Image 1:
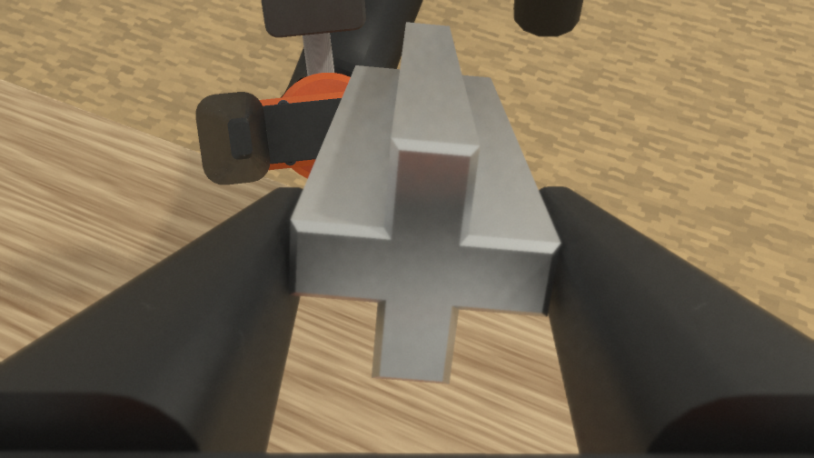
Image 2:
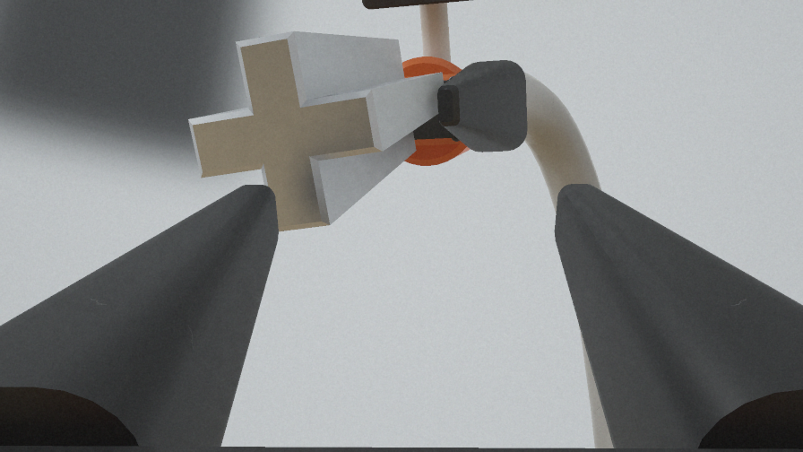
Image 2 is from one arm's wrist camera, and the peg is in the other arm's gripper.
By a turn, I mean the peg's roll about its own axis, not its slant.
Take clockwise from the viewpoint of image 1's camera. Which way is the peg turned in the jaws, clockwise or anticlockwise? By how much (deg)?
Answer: 5 degrees clockwise

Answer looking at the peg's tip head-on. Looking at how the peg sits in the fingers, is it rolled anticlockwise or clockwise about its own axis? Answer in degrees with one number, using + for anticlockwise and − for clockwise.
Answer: 5

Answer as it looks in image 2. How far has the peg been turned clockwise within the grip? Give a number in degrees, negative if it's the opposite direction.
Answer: -5

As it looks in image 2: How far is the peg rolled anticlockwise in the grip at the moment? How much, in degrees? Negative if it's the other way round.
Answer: 5

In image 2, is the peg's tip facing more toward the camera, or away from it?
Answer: toward
